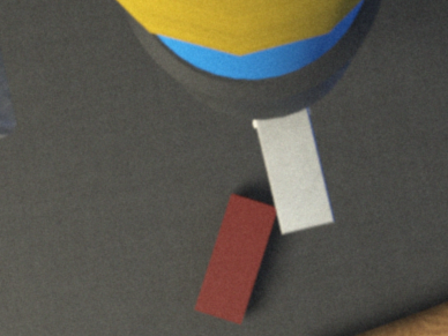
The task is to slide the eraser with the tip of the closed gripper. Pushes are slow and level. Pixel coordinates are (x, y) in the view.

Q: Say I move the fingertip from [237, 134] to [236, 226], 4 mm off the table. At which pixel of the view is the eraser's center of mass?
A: [236, 257]

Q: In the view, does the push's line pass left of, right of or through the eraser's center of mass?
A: Through it

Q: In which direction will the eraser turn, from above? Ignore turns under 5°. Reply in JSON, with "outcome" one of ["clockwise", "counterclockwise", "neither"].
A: {"outcome": "neither"}
